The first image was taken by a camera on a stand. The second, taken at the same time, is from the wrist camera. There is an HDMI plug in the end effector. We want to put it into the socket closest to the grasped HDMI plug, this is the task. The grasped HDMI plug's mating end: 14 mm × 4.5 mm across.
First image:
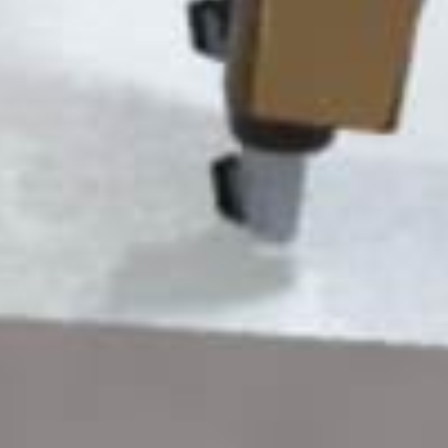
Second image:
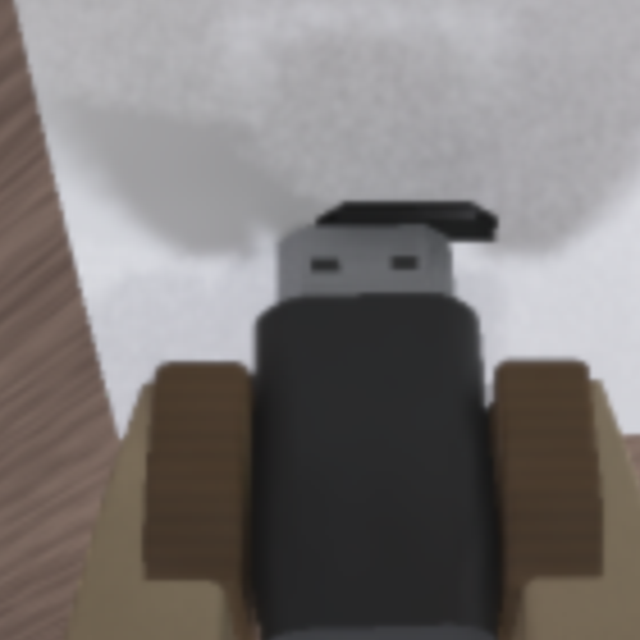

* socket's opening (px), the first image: [240, 189]
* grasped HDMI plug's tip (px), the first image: [265, 205]
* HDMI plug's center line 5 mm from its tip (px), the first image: [272, 155]
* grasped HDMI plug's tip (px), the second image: [363, 242]
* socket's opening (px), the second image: [406, 222]
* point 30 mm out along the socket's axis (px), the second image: [414, 550]
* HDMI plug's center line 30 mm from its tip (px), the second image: [376, 569]
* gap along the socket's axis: 0.3 mm
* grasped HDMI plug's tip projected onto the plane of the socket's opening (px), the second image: [363, 239]
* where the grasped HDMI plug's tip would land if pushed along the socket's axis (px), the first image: [265, 208]
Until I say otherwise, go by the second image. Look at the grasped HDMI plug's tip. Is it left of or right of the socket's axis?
left
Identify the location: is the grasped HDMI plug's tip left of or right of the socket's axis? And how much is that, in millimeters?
left, 3.5 mm
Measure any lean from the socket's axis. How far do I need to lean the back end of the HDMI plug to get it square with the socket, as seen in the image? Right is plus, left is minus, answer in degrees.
-1.6°
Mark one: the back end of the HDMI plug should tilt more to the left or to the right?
left
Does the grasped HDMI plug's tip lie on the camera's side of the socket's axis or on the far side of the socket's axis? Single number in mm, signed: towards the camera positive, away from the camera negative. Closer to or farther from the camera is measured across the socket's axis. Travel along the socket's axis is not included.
-2.0
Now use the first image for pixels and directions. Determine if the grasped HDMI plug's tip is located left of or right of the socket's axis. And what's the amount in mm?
right, 2.5 mm
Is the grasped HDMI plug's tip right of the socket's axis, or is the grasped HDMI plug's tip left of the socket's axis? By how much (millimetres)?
right, 2.5 mm
